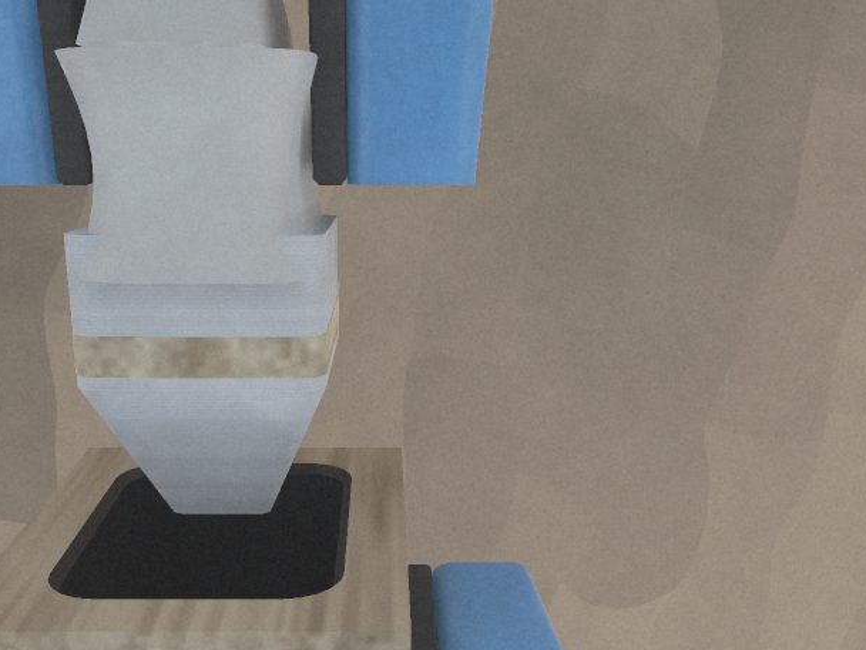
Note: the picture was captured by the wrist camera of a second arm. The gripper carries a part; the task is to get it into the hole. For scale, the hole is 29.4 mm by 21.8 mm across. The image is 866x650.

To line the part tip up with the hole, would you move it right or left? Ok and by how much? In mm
1.3 mm left
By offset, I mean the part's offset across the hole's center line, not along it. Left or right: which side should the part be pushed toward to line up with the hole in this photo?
left
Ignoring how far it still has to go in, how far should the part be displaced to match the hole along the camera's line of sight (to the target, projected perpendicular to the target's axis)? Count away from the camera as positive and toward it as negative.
+1.8 mm
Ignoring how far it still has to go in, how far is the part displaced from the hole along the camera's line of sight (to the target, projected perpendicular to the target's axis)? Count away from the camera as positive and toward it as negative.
-1.8 mm
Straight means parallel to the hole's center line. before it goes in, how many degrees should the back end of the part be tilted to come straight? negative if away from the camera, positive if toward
+3°
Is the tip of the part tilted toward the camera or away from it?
toward
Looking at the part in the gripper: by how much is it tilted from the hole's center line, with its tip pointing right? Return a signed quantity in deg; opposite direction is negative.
-1
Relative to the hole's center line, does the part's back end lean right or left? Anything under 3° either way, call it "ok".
ok
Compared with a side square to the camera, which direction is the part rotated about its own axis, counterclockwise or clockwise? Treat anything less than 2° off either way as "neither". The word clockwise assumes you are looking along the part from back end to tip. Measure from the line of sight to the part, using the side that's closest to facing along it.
Clockwise
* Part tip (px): (230,492)
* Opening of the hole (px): (217,520)
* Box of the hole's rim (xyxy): [46, 465, 344, 594]
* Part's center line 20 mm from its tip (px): (219,257)
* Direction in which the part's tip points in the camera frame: [0.00, 0.95, 0.33]
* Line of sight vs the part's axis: 72°
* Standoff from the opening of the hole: 3.4 mm
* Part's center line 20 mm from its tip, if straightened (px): (216,258)
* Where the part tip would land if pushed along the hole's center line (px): (232,527)
